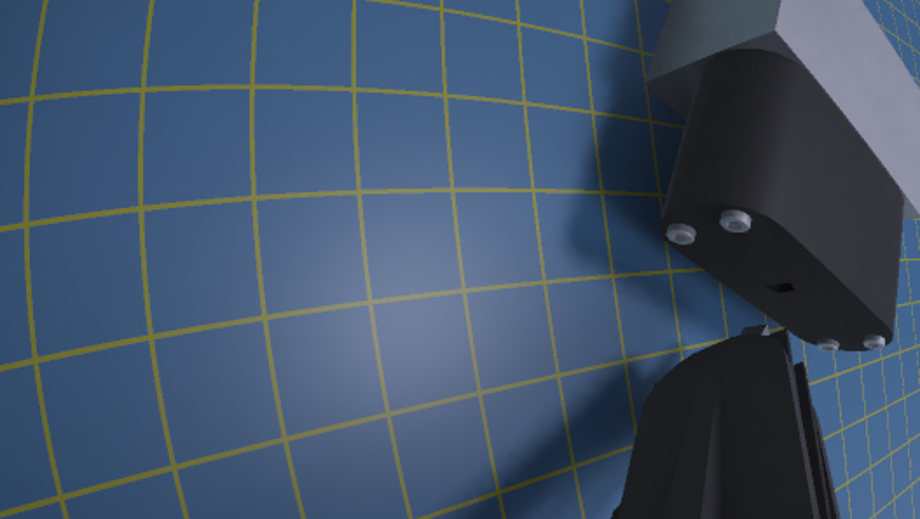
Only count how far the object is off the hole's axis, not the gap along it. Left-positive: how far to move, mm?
-2.5 mm
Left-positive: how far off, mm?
2.5 mm
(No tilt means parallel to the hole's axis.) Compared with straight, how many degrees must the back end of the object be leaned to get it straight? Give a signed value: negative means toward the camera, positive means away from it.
+25°
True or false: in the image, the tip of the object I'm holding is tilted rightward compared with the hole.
True
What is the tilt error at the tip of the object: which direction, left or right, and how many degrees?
Right, 16°
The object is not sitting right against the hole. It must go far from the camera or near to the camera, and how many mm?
Near to the camera, by 1.8 mm.
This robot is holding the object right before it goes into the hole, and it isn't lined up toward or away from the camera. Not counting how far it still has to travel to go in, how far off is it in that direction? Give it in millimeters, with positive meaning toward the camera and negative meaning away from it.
-1.8 mm
